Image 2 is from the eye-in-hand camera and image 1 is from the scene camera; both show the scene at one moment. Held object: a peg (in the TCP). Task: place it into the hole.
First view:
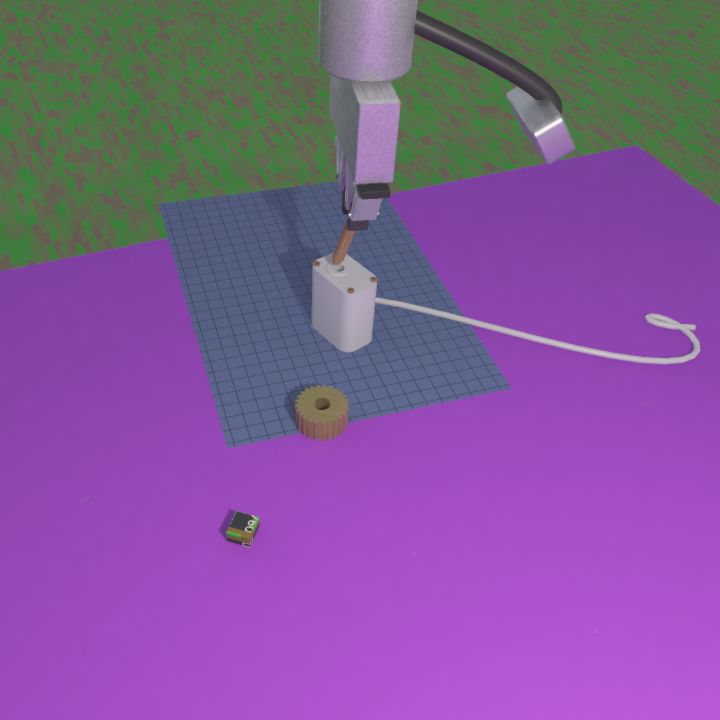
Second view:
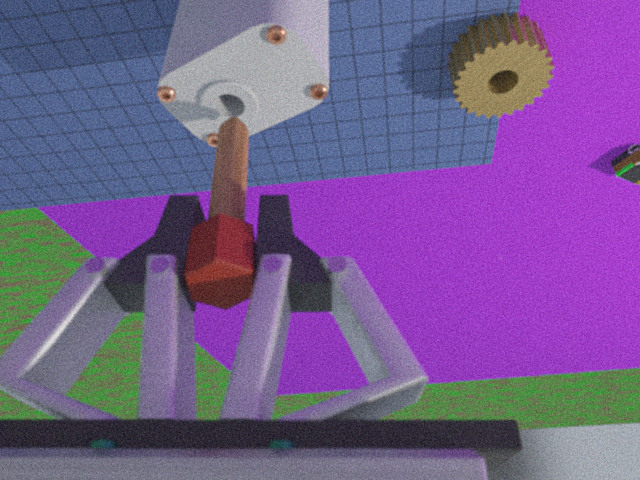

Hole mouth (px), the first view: (338, 267)
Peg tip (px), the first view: (335, 263)
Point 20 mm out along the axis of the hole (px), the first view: (339, 248)
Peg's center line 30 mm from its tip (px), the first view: (346, 236)
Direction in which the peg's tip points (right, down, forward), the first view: [-0.32, 0.66, 0.68]
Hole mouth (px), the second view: (229, 106)
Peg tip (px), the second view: (234, 123)
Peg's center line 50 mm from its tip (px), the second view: (226, 214)
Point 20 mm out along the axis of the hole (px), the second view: (223, 148)
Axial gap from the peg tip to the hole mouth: 5.9 mm
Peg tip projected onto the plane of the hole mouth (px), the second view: (235, 111)
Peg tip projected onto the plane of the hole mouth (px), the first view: (335, 269)
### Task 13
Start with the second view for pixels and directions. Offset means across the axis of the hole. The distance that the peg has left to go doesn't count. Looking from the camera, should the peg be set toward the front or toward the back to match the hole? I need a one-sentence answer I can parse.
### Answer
It should be set toward the front.
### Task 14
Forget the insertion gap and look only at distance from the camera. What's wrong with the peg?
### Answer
Too far from the camera.
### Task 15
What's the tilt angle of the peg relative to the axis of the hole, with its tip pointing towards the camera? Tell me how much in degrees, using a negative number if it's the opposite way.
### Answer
-15.4
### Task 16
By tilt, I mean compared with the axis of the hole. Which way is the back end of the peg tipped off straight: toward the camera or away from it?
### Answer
The back end is tipped toward the camera.
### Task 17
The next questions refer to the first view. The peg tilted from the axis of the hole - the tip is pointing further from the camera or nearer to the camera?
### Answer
Further
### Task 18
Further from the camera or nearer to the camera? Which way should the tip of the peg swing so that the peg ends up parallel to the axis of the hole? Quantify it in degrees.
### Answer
Nearer, 2.3°
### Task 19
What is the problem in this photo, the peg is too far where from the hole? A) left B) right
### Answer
A
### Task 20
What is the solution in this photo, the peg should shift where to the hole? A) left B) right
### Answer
B
